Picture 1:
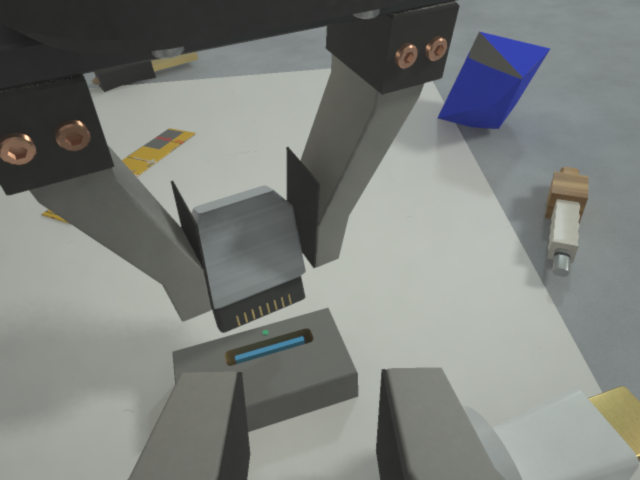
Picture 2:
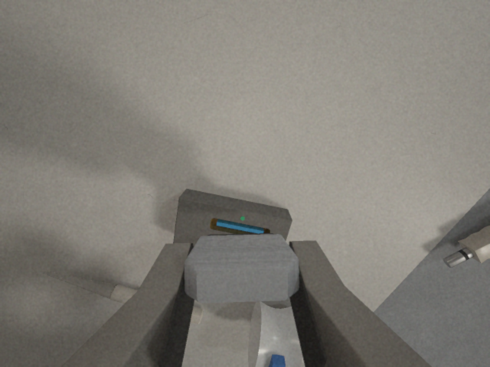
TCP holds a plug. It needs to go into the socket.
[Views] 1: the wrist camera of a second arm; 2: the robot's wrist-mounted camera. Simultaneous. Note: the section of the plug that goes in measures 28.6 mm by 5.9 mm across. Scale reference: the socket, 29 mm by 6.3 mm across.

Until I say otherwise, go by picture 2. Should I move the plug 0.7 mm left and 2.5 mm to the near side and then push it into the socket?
No. That move goes the wrong way. Tilt the plug's back end 16° to the far side, pivoting on its leading end. Turn it 13° clockwise, as seen from its back end. Move the plug 0.7 mm left and 2.5 mm to the far side. Then push it straight in.
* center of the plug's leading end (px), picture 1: (262, 311)
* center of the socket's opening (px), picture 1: (269, 346)
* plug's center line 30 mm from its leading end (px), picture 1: (240, 223)
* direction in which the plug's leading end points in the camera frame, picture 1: [0.17, 0.90, 0.40]
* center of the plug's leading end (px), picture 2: (240, 240)
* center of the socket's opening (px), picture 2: (240, 229)
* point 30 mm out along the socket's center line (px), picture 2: (236, 272)
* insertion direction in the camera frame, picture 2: [0.02, -0.31, 0.95]
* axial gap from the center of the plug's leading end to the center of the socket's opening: 13.8 mm
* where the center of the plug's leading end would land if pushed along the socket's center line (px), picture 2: (241, 224)
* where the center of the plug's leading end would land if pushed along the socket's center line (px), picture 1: (268, 340)
